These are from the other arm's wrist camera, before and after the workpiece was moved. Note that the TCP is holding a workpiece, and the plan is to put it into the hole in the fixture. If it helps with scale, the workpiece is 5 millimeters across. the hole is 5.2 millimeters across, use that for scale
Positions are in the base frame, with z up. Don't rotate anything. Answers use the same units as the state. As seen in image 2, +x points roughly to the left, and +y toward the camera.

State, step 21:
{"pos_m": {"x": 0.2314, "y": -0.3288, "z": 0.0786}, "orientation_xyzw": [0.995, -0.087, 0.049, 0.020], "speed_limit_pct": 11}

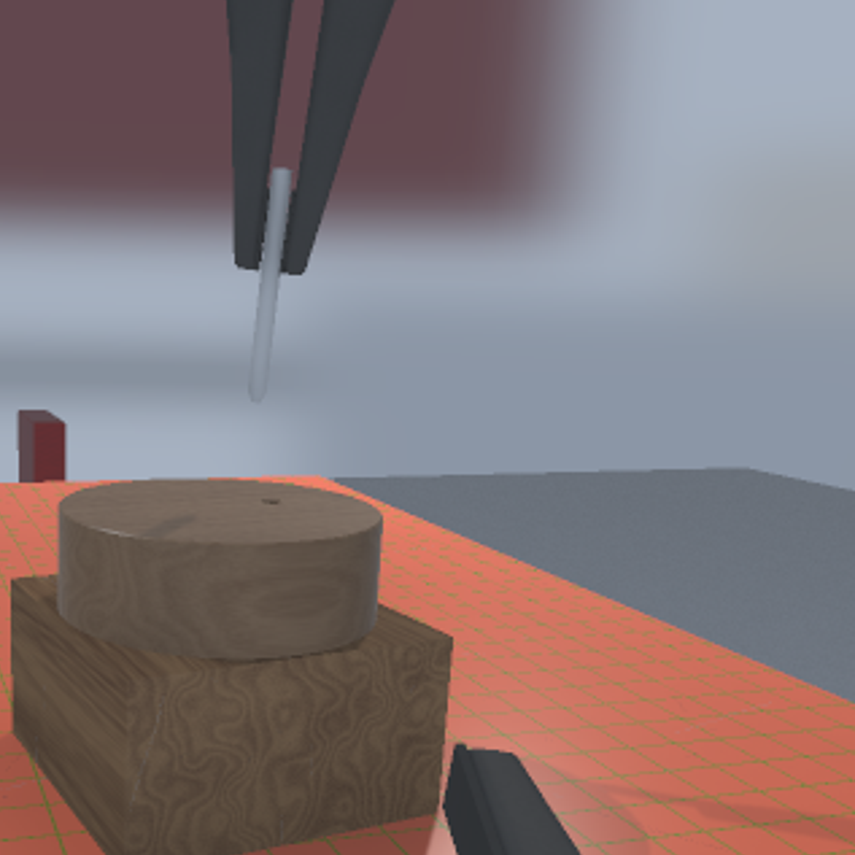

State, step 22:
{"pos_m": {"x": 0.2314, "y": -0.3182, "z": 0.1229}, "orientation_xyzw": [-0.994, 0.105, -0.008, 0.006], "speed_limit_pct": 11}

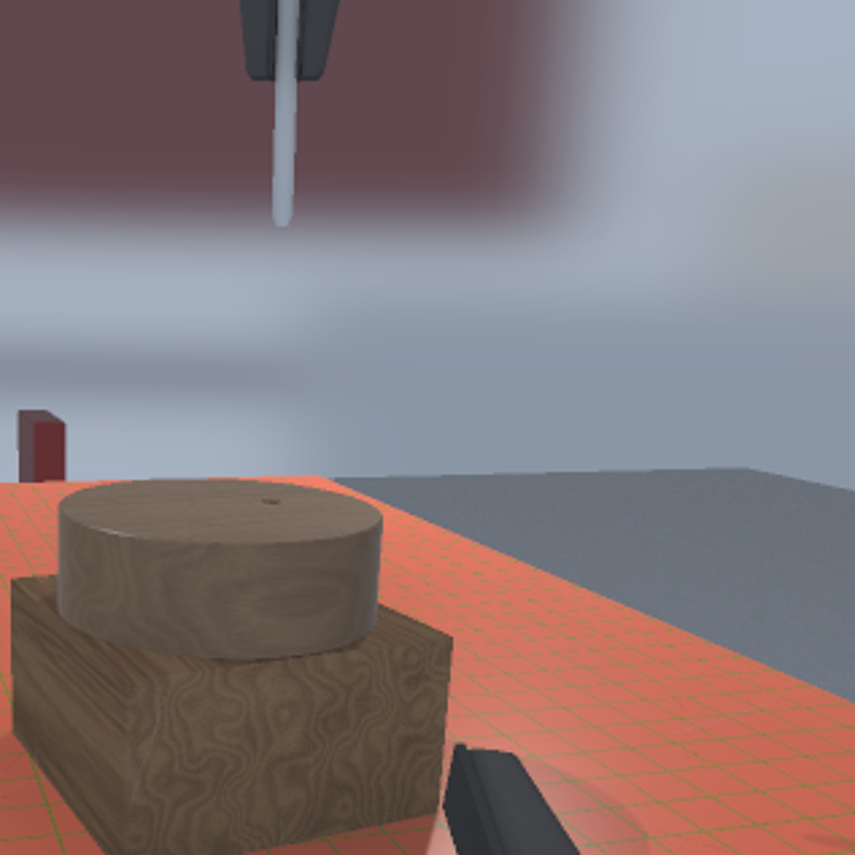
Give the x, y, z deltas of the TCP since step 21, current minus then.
{"x": 0.0000, "y": 0.0106, "z": 0.0443}

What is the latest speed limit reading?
11%

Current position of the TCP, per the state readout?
{"x": 0.2314, "y": -0.3182, "z": 0.1229}
